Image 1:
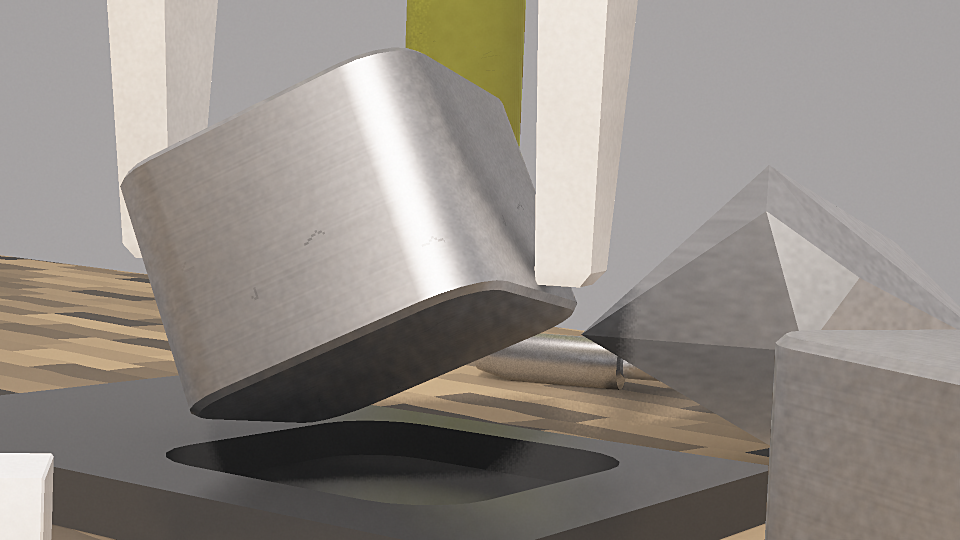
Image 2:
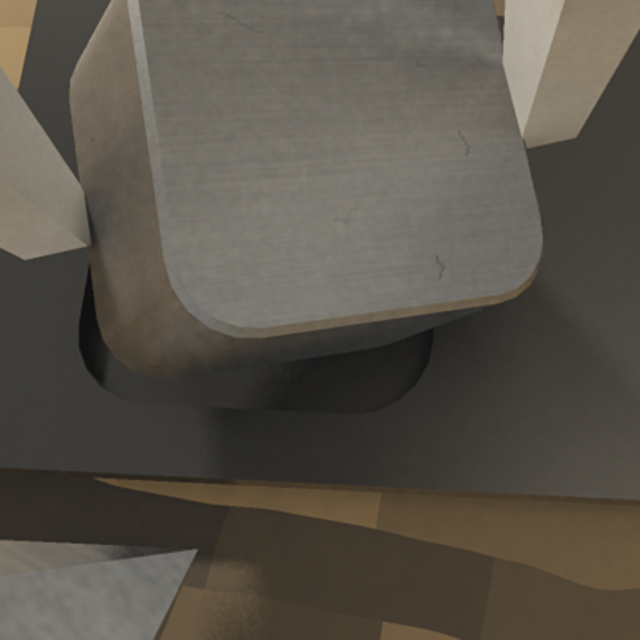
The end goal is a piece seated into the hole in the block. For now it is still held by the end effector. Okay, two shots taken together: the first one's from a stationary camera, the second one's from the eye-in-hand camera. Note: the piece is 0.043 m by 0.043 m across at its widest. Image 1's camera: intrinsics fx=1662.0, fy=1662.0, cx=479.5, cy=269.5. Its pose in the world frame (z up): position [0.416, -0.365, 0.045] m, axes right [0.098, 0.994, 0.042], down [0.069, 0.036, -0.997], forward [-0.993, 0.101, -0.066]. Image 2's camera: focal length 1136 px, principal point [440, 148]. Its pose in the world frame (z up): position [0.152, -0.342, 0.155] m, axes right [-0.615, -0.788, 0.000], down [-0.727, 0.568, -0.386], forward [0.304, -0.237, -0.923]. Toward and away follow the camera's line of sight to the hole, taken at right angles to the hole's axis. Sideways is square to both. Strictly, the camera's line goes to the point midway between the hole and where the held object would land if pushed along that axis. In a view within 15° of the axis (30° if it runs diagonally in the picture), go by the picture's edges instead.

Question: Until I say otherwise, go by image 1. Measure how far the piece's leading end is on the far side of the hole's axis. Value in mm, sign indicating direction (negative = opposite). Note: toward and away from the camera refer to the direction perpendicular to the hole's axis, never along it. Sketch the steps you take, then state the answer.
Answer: Image 1: leading end at [394, 362], hole at [396, 457]
Image 2: leading end at [253, 195], hole at [266, 235]
Let g be the gap along the axis, d the offset away from image 1's camera, and s the offset to the right in image 1
s ≈ -0.8 mm
In image 1 it looks 12.0 mm out along the axis: 0.98 g + 0.18 d = 12.0
In image 2 it looks 5.3 mm out along the axis: 0.35 g - 0.93 d - 0.15 s = 5.3
Solving: g = 12.4 mm, d = -0.9 mm
Answer: -0.9
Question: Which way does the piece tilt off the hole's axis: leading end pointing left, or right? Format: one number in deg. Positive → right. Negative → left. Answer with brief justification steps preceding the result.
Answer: Leading end at [394, 362]
30 mm back along its center line: [321, 149]
If it were straight, that would be at [403, 125]
The difference has a component of 83.2 px left
At about 7.8 px/mm, that's 83.2 / 7.8 = 10.7 mm
Its upper end leans asin(10.7 / 30) = 21° that way, so its leading end points right
Answer: +21
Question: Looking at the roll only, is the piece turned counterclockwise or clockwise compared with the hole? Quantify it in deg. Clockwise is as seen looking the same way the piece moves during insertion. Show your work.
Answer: Across its leading end, its midline runs from [257, 421] to [539, 300]
Matched to the hole, that would run from [283, 419] to [517, 298]
So it's rolled about 16° counterclockwise
Answer: 16 deg counterclockwise
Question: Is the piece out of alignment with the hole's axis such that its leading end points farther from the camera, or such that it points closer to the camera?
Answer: Closer
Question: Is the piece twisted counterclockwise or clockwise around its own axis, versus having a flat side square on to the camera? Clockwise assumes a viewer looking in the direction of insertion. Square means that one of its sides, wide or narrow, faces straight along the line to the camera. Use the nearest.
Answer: Clockwise
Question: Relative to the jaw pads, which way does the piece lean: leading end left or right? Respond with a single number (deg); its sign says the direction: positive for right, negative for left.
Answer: +26
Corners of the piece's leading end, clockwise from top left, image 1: [175, 417], [481, 284], [587, 313], [326, 423]
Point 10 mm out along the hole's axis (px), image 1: [399, 379]
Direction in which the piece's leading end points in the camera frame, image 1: [0.33, 0.92, -0.23]
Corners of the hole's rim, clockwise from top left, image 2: [122, 73], [446, 87], [429, 418], [65, 399]
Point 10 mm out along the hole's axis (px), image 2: [255, 210]
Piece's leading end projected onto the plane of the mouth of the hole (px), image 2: [267, 226]
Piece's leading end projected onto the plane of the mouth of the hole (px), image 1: [390, 458]
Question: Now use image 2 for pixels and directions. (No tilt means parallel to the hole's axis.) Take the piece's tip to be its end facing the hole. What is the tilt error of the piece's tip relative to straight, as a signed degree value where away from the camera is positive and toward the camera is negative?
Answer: +15°
